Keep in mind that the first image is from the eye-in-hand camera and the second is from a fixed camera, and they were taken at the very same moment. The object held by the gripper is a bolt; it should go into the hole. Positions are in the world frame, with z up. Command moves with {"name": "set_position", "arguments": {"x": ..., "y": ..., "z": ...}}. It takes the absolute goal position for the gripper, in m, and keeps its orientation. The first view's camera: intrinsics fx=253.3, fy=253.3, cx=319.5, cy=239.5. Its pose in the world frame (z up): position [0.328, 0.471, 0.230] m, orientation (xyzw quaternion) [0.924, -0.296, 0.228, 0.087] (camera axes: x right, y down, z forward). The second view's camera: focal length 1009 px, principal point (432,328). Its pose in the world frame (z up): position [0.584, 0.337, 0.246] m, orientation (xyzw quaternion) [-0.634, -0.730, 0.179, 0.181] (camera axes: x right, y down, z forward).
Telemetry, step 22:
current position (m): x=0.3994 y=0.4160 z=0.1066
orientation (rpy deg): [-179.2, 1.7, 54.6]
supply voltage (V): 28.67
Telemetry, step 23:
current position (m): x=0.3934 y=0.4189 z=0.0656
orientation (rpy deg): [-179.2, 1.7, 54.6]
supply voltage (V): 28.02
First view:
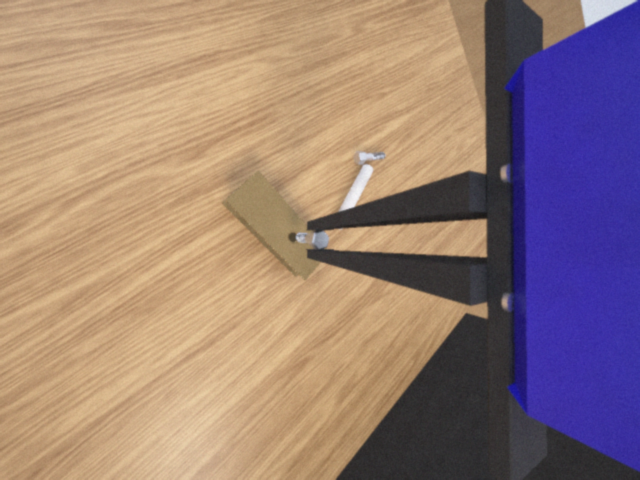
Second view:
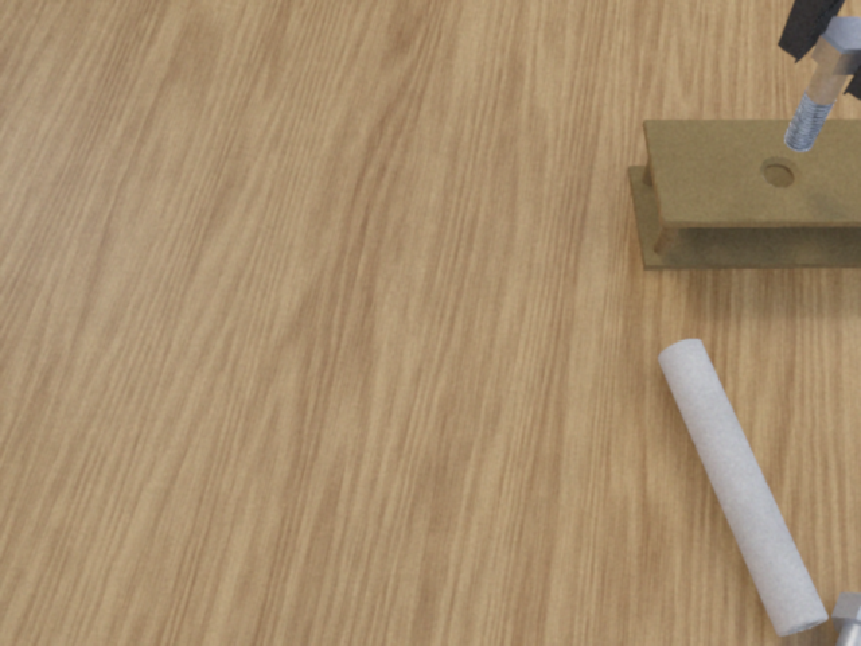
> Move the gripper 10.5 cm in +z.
{"name": "set_position", "arguments": {"x": 0.3934, "y": 0.4189, "z": 0.1706}}

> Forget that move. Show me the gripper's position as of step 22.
x=0.3994 y=0.4160 z=0.1066

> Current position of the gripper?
x=0.3934 y=0.4189 z=0.0656
